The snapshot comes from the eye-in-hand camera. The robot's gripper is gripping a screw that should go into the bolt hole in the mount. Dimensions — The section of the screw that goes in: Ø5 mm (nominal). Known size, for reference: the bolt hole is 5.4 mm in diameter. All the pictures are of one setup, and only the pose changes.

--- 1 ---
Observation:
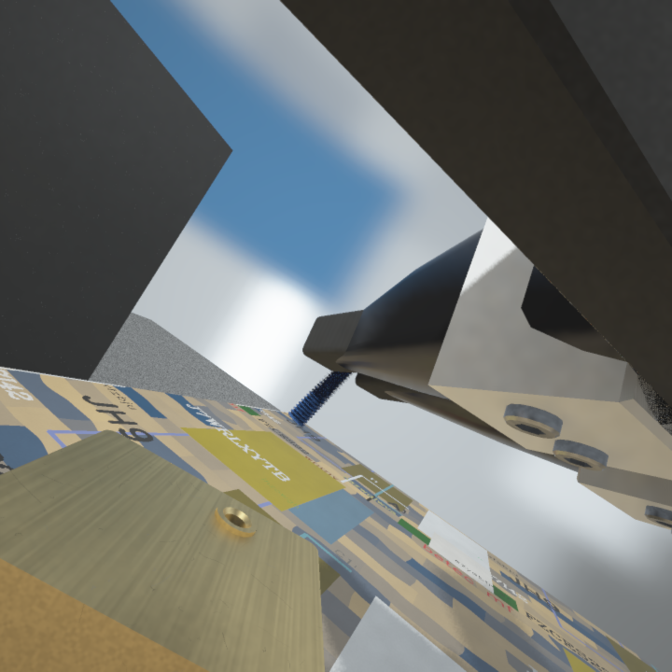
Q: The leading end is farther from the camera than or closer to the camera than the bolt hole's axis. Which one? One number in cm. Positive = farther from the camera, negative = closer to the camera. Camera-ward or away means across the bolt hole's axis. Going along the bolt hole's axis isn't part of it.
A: 0.01
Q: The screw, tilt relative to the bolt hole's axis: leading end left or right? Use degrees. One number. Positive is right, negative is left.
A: -13.7
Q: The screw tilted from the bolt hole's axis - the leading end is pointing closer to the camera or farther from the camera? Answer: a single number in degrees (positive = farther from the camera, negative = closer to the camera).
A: -0.1
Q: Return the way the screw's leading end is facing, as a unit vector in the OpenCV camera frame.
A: [-0.70, 0.71, -0.05]

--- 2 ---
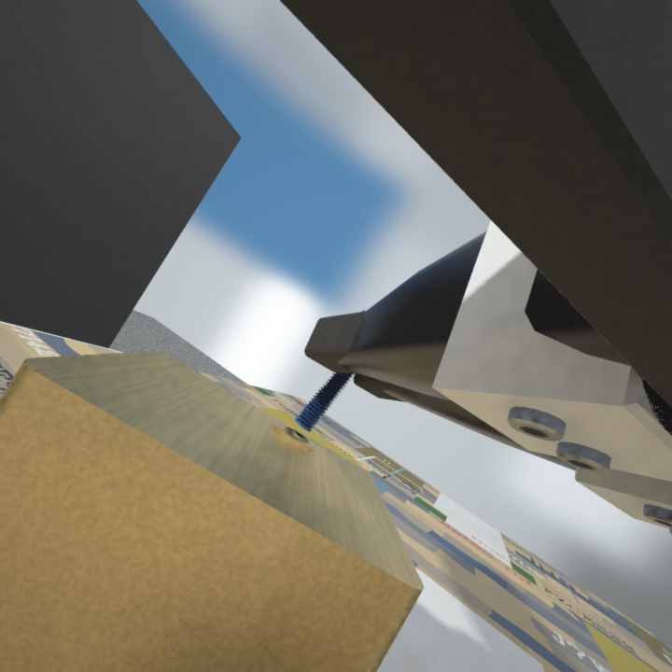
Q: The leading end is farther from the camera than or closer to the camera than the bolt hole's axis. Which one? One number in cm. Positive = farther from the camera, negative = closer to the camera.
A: 0.23
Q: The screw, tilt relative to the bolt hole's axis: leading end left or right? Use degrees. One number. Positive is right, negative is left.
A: -8.2
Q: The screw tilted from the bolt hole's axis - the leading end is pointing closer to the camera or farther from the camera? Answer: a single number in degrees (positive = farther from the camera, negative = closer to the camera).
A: -1.0
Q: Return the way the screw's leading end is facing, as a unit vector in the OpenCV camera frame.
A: [-0.63, 0.77, -0.06]

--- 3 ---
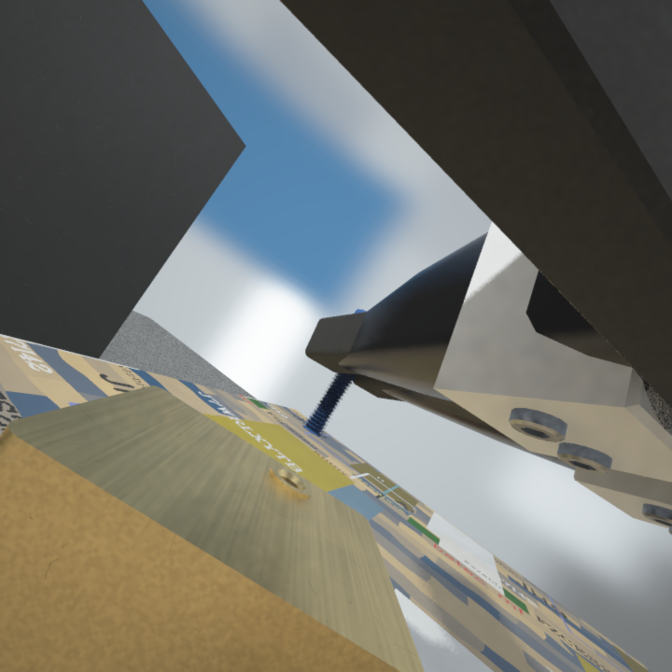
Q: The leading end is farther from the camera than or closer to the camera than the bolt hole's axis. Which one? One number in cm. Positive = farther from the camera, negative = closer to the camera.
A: 0.34
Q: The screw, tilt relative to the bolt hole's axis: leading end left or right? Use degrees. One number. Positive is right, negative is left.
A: 1.3
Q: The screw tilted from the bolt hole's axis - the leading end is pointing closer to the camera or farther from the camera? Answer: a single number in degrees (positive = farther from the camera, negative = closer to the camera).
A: -4.1
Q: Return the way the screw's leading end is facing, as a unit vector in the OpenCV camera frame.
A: [-0.53, 0.84, -0.14]

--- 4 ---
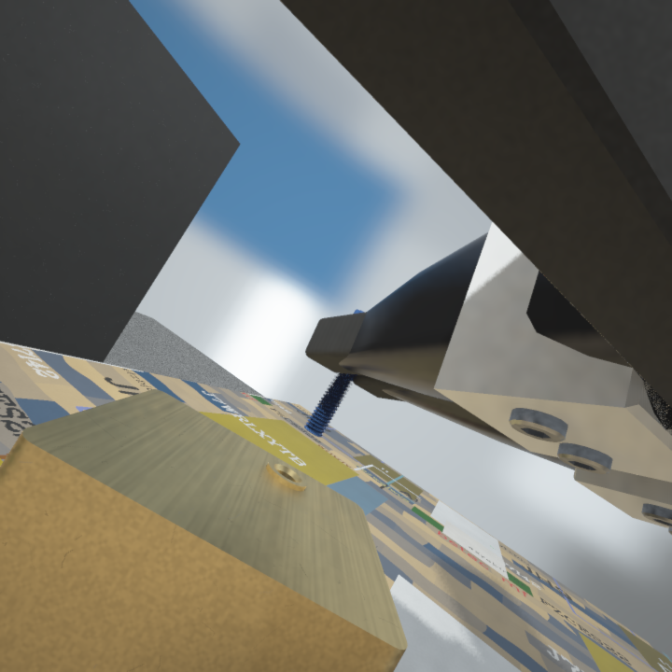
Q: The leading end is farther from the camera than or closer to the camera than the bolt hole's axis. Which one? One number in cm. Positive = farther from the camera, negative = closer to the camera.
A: 0.00
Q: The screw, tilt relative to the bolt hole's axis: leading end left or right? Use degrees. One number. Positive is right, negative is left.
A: 0.0
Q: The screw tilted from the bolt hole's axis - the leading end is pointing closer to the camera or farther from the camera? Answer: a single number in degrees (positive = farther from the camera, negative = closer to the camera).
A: 0.0
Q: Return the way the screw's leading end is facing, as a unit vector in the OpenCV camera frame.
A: [-0.51, 0.86, -0.05]

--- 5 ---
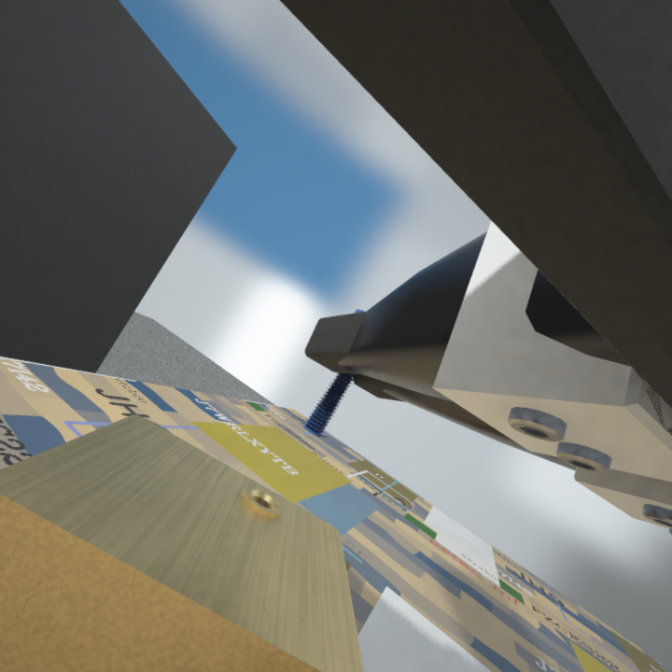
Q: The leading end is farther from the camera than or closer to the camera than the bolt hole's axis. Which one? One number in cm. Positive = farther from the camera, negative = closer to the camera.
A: -0.23
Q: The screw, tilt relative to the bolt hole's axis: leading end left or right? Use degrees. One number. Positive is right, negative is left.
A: -0.7
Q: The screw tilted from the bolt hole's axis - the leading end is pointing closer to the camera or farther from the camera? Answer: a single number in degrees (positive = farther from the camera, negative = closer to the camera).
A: -2.2
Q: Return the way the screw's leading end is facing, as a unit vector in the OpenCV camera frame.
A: [-0.52, 0.85, -0.09]

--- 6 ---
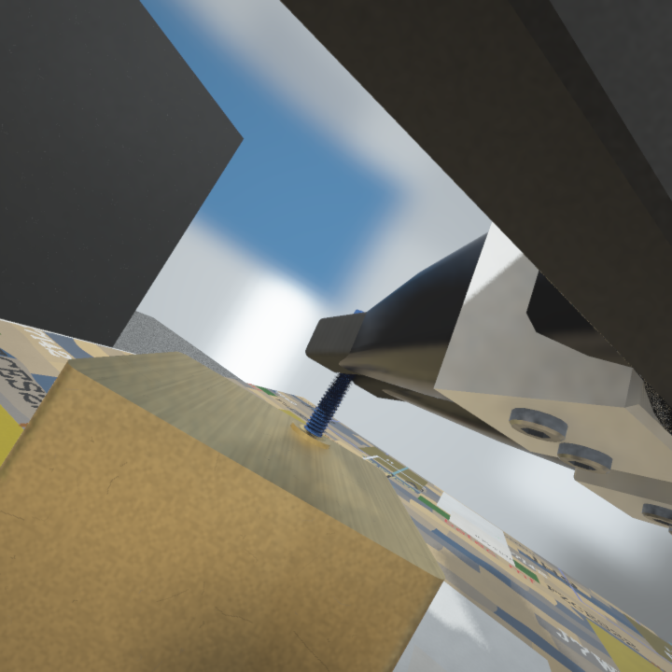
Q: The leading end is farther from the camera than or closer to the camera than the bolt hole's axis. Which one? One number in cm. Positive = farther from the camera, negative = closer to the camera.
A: -0.01
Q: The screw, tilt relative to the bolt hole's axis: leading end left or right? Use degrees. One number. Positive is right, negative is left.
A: -0.1
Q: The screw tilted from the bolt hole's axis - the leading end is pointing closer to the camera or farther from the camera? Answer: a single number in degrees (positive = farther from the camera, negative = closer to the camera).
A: 0.1
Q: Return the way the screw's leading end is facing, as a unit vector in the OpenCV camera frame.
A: [-0.51, 0.86, -0.05]
